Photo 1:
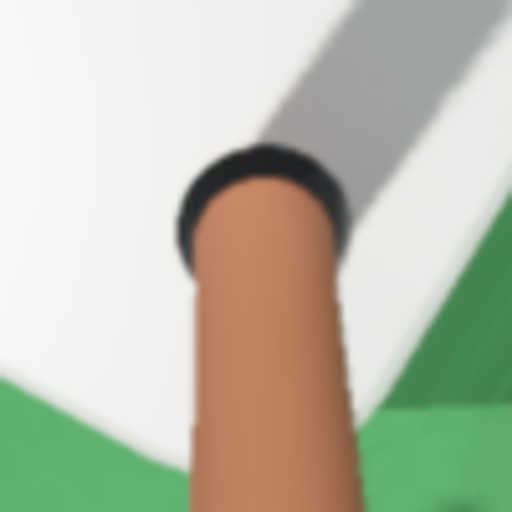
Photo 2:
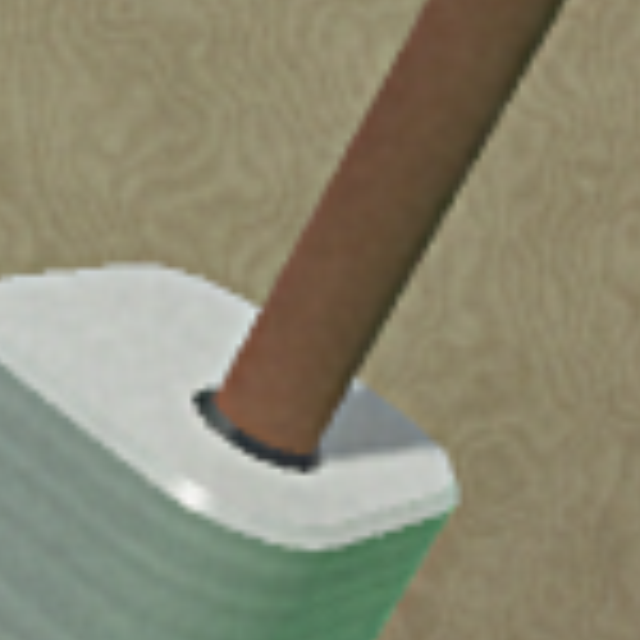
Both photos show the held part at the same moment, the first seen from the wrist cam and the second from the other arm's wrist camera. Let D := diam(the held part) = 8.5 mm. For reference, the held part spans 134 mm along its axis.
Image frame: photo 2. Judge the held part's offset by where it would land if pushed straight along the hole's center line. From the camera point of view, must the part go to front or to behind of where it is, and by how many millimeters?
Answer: To behind, 0.7 mm

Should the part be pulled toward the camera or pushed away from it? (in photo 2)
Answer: pushed

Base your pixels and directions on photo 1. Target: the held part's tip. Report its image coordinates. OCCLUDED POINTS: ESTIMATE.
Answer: (264, 247)

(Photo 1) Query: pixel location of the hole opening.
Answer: (263, 230)

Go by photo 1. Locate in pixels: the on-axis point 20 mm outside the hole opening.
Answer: (268, 333)

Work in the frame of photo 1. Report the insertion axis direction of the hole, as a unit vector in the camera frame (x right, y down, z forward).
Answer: [-0.04, -0.16, 0.99]

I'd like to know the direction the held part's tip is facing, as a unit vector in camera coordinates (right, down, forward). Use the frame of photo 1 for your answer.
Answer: [-0.04, -0.16, 0.99]

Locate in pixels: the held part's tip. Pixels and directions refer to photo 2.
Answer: (266, 420)

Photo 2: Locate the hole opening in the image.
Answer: (258, 429)

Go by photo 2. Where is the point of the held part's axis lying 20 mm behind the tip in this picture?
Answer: (391, 190)

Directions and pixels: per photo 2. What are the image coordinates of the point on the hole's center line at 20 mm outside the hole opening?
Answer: (383, 202)

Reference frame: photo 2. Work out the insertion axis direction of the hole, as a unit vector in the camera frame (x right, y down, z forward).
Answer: [-0.45, 0.82, 0.36]

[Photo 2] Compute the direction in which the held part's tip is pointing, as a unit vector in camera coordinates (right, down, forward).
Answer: [-0.45, 0.82, 0.36]

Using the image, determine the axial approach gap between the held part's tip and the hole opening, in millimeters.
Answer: 1.2

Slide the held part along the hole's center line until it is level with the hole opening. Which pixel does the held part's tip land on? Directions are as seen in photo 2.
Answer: (258, 433)

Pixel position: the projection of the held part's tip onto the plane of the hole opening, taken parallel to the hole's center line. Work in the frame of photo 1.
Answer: (264, 241)
